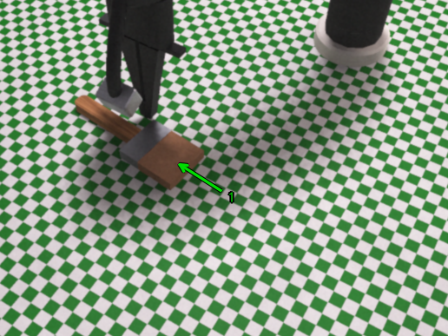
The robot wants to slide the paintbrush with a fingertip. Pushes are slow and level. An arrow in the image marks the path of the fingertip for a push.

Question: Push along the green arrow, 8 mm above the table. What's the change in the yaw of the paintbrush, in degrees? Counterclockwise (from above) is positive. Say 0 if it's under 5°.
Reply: 0

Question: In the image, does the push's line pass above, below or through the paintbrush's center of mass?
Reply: Through it

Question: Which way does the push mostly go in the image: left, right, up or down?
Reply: left

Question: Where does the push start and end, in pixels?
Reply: From [220, 190] to [179, 164]
